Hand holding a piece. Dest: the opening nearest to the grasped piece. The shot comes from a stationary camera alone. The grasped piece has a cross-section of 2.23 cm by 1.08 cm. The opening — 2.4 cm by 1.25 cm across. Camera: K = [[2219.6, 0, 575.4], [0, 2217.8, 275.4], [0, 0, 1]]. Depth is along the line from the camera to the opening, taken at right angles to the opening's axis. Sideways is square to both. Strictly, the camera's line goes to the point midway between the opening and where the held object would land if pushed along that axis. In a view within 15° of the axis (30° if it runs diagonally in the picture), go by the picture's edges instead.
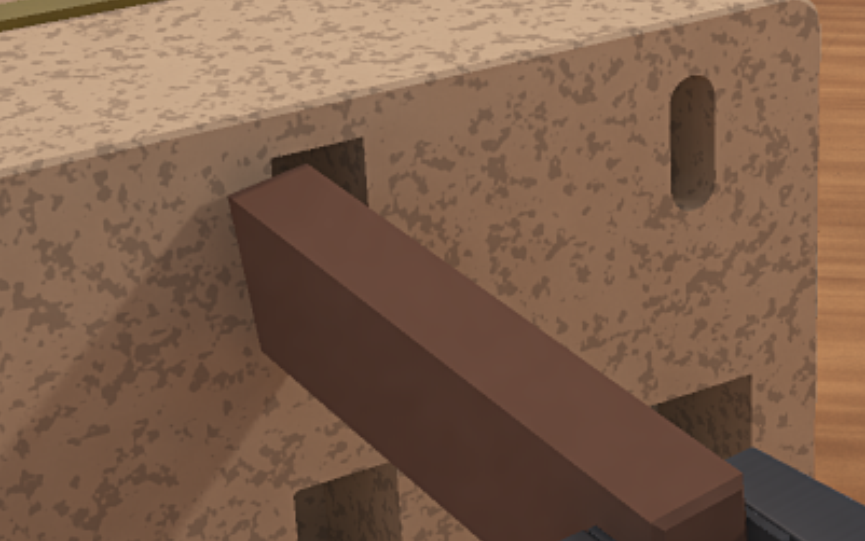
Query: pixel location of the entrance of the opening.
(325, 237)
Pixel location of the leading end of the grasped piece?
(280, 255)
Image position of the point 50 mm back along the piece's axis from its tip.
(504, 432)
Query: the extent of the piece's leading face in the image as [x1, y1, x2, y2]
[232, 169, 325, 339]
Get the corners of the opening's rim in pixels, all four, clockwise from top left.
(270, 158), (363, 136), (376, 313), (287, 337)
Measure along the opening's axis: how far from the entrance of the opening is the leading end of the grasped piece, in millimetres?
1.2 mm
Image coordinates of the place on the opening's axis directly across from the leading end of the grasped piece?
(329, 240)
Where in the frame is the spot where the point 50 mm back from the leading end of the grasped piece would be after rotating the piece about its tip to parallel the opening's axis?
(482, 408)
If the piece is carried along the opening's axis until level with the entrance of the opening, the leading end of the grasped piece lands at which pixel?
(276, 252)
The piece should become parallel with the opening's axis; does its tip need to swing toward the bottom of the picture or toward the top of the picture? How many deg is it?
down, 1°
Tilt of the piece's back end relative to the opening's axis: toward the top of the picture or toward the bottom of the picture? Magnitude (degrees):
down, 1°
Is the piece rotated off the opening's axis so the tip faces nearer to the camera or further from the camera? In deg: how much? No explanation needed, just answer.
nearer, 5°
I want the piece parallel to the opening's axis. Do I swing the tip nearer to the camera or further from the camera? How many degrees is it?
further, 5°
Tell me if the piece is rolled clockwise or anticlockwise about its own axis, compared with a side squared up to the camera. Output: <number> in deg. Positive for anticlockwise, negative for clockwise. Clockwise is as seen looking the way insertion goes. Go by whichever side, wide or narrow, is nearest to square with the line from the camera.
-34
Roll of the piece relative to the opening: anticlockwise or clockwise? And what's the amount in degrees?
anticlockwise, 8°
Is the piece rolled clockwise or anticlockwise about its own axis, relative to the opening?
anticlockwise
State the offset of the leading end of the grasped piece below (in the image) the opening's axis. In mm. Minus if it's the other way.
5.0
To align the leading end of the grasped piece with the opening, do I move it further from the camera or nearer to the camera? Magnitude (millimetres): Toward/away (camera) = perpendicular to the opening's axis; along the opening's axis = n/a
further, 4.5 mm
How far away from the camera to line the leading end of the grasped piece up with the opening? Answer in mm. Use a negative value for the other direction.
4.5
